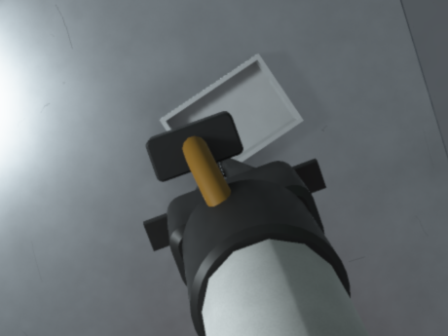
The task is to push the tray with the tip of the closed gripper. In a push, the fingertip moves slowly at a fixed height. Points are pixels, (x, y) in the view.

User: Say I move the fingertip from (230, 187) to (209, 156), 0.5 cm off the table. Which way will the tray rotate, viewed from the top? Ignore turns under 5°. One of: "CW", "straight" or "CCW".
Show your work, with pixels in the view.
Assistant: In the view, it goes mostly up.
The center of mass is at (230, 119).
The push's line passes left of the center of mass.
Pushing up, left of the center of mass, turns it clockwise.
Answer: CW
